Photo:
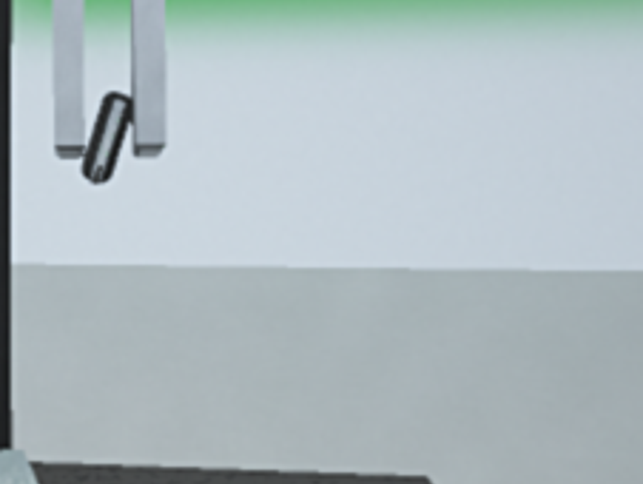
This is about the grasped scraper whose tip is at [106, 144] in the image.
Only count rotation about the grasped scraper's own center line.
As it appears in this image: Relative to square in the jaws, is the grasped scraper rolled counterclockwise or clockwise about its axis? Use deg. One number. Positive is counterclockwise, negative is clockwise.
-18
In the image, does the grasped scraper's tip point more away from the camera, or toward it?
toward
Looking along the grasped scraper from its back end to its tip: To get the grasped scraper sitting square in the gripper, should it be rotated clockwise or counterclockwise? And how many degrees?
18° clockwise
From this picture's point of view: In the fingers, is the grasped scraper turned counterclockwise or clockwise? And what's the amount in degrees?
18° clockwise
